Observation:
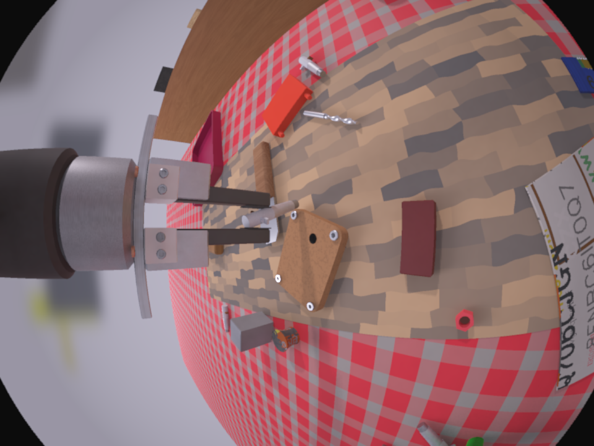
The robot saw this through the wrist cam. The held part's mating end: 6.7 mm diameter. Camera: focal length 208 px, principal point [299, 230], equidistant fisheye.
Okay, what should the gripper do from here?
Swing the held part's rear end 20° toward the top of the picture, pivoting on its leading end. Shift the held part 24.8 mm toward the bottom of the picture and 14.8 mm to the near side. Then push it straight in.

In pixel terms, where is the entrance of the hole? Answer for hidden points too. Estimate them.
[312, 238]

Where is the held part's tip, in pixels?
[296, 203]

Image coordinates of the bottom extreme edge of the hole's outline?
[312, 243]

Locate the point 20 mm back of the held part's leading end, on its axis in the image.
[275, 211]

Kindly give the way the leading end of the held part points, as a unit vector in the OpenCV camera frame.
[0.69, -0.33, 0.64]

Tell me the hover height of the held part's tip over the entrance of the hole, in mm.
4.1

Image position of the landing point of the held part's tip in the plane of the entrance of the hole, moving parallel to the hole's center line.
[300, 204]

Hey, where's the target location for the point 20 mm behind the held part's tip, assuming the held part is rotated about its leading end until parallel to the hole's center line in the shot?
[274, 201]
